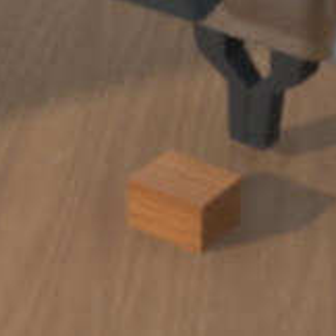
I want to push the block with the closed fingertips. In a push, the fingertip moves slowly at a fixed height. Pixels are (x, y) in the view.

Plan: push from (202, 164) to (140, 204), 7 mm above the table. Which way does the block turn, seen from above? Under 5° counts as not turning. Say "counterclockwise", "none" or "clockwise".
counterclockwise
